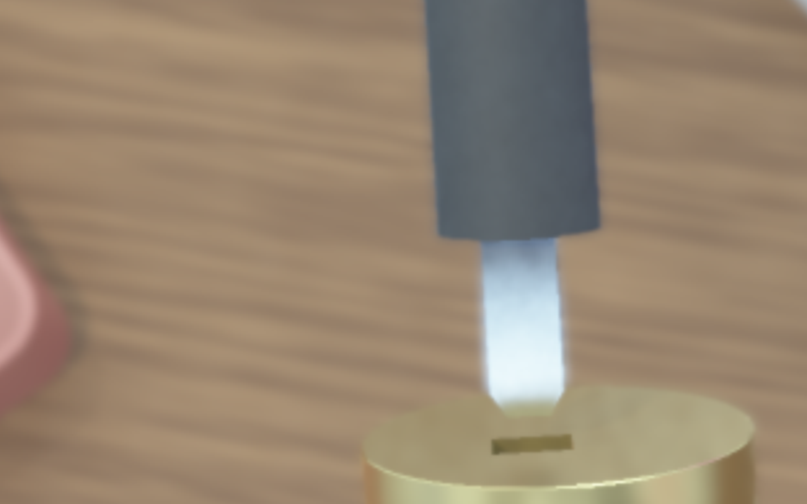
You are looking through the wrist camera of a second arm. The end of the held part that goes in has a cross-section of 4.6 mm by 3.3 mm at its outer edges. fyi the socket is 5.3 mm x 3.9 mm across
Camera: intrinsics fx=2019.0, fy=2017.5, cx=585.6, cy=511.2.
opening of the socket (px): [532, 444]
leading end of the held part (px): [530, 412]
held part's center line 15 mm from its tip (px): [515, 178]
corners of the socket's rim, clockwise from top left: [491, 439], [571, 434], [573, 449], [491, 454]
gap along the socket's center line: 2.6 mm
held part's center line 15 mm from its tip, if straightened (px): [515, 178]
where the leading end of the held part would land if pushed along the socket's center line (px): [532, 451]
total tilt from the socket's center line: 0°
